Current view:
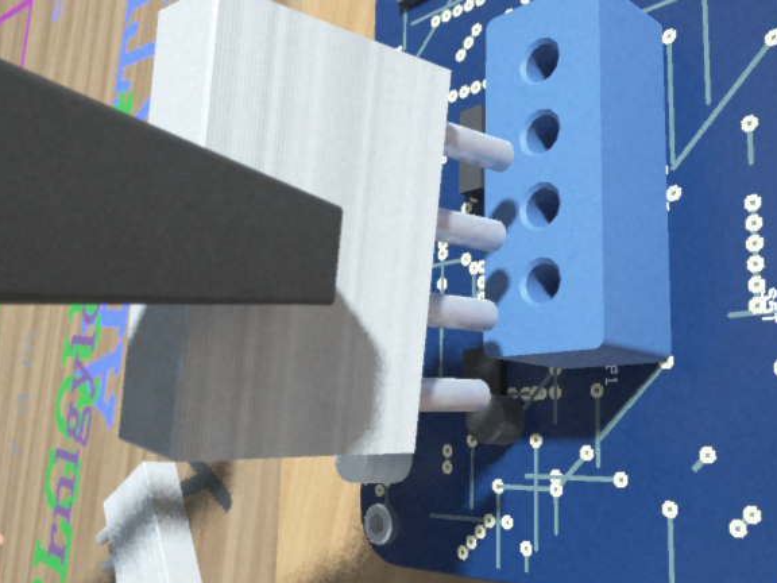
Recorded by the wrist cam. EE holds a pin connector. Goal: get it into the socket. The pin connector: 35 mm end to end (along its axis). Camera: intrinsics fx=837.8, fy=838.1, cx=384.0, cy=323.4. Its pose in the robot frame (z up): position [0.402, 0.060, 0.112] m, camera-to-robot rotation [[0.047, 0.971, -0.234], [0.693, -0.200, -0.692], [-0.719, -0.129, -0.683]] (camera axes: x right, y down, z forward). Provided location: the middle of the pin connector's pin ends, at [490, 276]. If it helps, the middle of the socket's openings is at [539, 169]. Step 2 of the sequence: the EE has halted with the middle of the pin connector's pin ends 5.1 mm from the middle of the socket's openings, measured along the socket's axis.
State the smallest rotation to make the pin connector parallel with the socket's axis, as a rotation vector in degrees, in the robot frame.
[-3, -3, 0]
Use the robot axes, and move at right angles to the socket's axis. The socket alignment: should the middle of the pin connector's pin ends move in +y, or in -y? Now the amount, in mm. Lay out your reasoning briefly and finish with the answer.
Move down in the image ≈ -11.8 mm, along [0.85, -0.52, 0.00]
Move away from the camera ≈ 3.0 mm, along [-0.52, -0.85, 0.00]
y: -11.8 × -0.52 + 3.0 × -0.85 = 3.6 mm
So: +y, 3.6 mm
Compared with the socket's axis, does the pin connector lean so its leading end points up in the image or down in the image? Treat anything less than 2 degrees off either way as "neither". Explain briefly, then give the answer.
Leading end at [490, 276]
10 mm back along its center line: [417, 264]
If it were straight, that would be at [421, 257]
The difference has a component of 7.5 px down in the image
At about 10.89 px/mm, that's 7.5 / 10.89 = 0.7 mm
Its rear end leans asin(0.7 / 10) = 4° that way, so its leading end points up in the image
So: up
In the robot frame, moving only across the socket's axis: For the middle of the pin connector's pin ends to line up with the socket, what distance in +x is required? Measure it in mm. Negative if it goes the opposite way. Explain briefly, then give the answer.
Move down in the image ≈ -11.8 mm, along [0.85, -0.52, 0.00]
Move away from the camera ≈ 3.0 mm, along [-0.52, -0.85, 0.00]
x: -11.8 × 0.85 + 3.0 × -0.52 = -11.6 mm
So: -11.6
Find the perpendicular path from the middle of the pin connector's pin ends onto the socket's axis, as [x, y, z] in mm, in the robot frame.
[-11.6, 3.6, 0.0]
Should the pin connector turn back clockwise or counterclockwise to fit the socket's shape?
counterclockwise
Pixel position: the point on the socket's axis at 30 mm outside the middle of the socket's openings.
[316, 73]
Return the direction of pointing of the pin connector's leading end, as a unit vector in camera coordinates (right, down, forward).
[0.75, 0.07, 0.66]
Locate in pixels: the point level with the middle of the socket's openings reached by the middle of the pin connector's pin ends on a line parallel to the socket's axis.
[521, 284]
